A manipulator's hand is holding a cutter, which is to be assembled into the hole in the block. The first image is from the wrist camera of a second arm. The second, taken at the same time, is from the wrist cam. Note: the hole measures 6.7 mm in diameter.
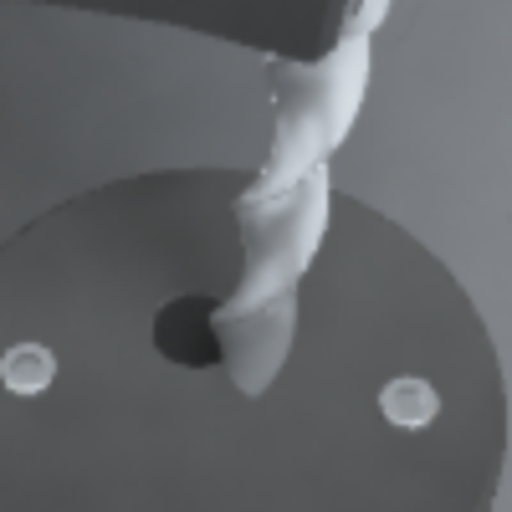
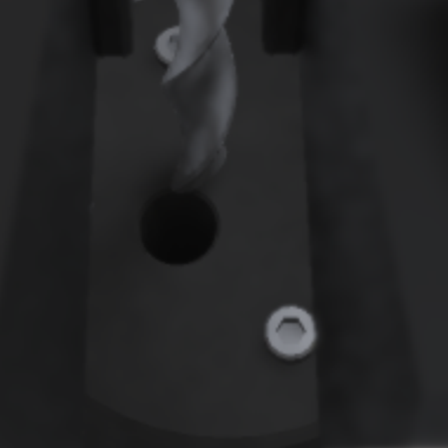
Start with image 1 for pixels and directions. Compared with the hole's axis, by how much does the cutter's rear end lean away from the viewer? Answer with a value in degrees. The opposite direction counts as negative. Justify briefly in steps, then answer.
Bottom at [242, 360]
30 mm back along its center line: [296, 142]
If it were straight, that would be at [259, 111]
The difference has a component of 27.4 px toward the viewer
At about 12.15 px/mm, that's 27.4 / 12.15 = 2.3 mm
Its rear end leans asin(2.3 / 30) = 4° that way, so its bottom points away from the viewer
Answer: -4
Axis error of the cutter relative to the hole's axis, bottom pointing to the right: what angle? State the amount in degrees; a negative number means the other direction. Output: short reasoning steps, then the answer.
Bottom at [242, 360]
30 mm back along its center line: [296, 142]
If it were straight, that would be at [259, 111]
The difference has a component of 38.1 px to the right
At about 15.59 px/mm, that's 38.1 / 15.59 = 2.4 mm
Its rear end leans asin(2.4 / 30) = 5° that way, so its bottom points to the left
Answer: -5
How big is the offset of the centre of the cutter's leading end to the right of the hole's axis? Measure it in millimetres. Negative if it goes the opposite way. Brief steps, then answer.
Bottom at [242, 360], hole at [196, 327]
Gap along the axis ≈ 1.1 mm
Pushed straight in, it lands at [242, 368]
Its miss has a component of 48.1 px to the right
Scale that way ≈ 12.95 px/mm
Offset = 48.1 / 12.95 = 3.7 mm
Answer: 3.7
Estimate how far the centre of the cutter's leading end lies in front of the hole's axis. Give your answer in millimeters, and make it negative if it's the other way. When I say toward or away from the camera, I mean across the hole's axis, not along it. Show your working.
Image 1: bottom at [242, 360], hole at [196, 327]
Image 2: bottom at [199, 168], hole at [177, 225]
Let g be the gap along the axis, d the offset away from image 1's camera, and s the offset to the right in image 1
s ≈ 3.7 mm
In image 1 it looks -2.4 mm out along the axis: 0.55 g + 0.84 d - 0.02 s = -2.4
In image 2 it looks 2.5 mm across the axis (right is positive): -0.97 d - 0.24 s = 2.5
Solving: g = 1.1 mm, d = -3.5 mm
Answer: 3.5
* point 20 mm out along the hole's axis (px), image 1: [201, 170]
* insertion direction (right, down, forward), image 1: [-0.02, 0.58, 0.82]
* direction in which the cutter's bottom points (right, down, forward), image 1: [-0.10, 0.51, 0.86]
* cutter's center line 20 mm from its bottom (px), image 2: [197, 25]
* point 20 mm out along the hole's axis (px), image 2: [162, 110]
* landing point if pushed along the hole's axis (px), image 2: [199, 174]
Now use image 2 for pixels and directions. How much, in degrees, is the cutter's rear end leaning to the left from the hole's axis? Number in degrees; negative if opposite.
-3
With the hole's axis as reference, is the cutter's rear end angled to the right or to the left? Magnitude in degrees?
right, 3 degrees
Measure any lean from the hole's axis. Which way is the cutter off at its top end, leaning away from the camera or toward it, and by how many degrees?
Away from the camera, 6°
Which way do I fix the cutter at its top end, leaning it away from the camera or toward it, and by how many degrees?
Toward the camera, 6°
